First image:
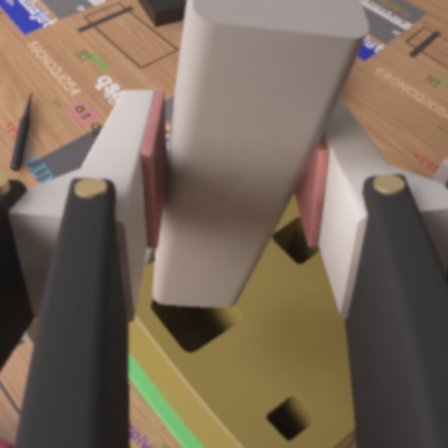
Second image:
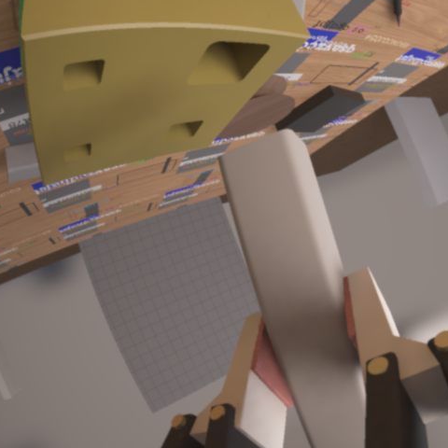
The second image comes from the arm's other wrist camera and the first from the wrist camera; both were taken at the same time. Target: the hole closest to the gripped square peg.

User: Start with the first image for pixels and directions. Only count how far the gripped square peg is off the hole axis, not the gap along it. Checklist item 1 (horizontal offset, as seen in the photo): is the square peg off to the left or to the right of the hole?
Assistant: Left
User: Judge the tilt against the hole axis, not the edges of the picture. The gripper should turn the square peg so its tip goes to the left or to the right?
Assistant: So the tip goes to the right.
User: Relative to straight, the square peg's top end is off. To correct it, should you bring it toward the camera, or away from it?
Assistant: away
